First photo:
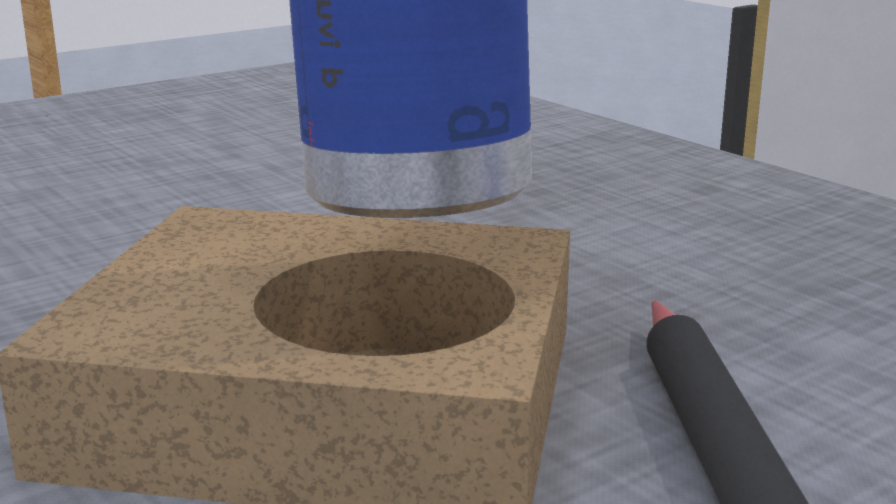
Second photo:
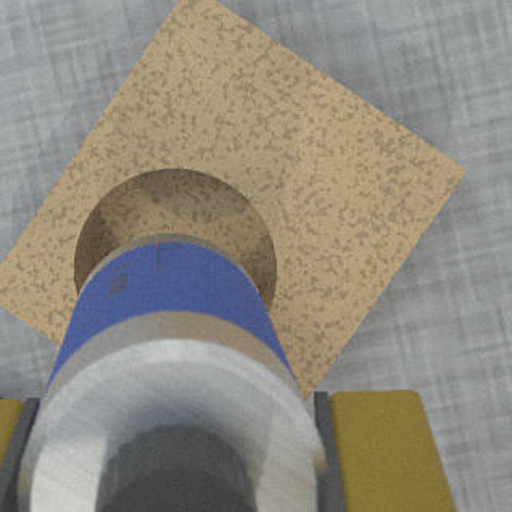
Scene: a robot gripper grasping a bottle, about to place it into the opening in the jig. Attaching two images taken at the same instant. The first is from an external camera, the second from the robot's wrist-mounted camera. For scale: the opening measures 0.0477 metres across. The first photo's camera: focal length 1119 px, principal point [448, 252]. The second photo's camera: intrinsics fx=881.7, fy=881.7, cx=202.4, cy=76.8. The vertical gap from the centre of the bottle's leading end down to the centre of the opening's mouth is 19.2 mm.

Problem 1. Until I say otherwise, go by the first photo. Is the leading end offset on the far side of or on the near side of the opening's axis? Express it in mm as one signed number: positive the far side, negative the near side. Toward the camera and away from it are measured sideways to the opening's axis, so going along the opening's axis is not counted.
3.0
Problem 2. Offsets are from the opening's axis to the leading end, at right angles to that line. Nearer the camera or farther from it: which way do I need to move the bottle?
Nearer the camera.
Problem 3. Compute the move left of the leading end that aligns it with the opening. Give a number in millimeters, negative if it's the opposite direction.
6.6
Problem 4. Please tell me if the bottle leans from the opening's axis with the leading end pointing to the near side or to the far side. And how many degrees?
5° to the near side
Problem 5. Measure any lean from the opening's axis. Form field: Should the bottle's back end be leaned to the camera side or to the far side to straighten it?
The back end should be leaned 5° to the camera side.
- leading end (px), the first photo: [419, 192]
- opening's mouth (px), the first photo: [385, 297]
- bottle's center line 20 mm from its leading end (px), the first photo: [413, 81]
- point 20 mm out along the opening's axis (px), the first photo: [382, 194]
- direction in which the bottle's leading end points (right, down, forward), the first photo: [0.05, 0.96, 0.28]
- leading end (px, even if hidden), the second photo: [169, 326]
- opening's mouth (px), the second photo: [174, 270]
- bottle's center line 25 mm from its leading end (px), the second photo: [170, 367]
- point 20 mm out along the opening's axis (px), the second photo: [166, 293]
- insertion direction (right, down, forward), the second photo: [0.05, -0.03, 1.00]
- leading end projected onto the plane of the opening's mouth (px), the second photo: [176, 300]
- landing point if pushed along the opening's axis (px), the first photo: [420, 290]
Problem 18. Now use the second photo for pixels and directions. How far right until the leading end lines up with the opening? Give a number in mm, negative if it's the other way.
-2.6
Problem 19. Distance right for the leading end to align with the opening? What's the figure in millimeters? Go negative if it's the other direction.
-2.6
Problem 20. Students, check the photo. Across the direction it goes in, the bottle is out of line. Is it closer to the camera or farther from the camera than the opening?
Farther
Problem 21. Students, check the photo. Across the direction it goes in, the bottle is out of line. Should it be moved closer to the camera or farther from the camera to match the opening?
Closer
